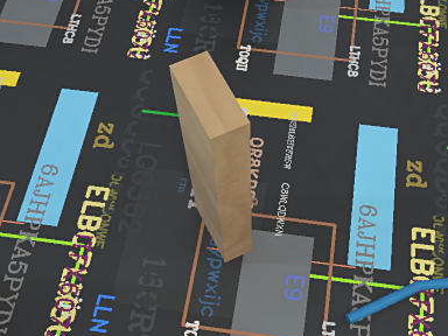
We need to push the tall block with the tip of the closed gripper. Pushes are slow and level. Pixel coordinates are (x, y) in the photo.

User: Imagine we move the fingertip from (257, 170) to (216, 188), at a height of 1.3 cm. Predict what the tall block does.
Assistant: It slides, and turns counterclockwise by about 15° (seen from above).
